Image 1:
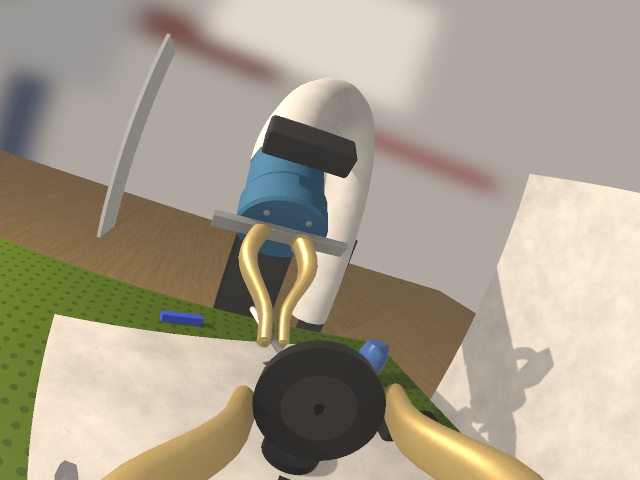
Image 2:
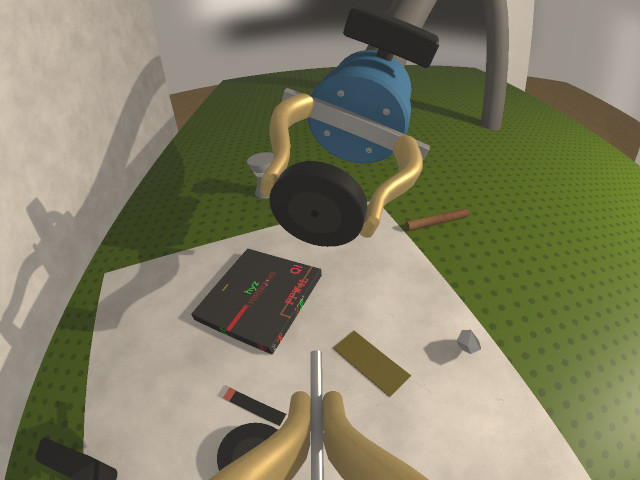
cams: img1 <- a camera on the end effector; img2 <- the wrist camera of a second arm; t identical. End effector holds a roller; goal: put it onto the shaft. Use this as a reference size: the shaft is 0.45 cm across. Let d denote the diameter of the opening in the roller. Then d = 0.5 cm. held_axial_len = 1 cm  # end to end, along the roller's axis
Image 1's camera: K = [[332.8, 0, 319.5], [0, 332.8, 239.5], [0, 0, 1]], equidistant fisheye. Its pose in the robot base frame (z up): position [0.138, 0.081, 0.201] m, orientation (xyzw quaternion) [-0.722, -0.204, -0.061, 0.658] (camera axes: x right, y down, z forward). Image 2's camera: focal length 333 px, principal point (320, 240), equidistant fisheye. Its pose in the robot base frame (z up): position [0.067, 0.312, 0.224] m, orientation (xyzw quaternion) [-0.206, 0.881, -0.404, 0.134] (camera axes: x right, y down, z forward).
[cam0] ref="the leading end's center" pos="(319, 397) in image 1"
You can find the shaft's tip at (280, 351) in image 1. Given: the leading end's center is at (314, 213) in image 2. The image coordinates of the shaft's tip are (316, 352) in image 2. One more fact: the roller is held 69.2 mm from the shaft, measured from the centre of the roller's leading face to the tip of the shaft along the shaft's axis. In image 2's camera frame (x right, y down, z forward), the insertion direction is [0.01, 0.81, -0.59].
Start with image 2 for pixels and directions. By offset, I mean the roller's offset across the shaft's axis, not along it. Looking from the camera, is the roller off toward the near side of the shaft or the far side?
Near side
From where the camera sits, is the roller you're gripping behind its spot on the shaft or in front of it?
In front
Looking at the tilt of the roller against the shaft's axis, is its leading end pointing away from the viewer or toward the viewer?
toward
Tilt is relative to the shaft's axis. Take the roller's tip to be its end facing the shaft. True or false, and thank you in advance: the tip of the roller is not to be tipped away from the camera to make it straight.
False
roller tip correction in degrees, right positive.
17
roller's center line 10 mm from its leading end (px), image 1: (319, 409)
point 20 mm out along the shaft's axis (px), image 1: (288, 363)
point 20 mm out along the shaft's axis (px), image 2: (315, 307)
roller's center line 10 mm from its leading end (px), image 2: (320, 201)
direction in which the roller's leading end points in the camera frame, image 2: [-0.28, 0.72, -0.63]
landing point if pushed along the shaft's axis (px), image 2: (315, 350)
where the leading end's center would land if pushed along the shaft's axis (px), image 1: (282, 347)
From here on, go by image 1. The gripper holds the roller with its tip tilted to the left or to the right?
The tip is tilted to the right.
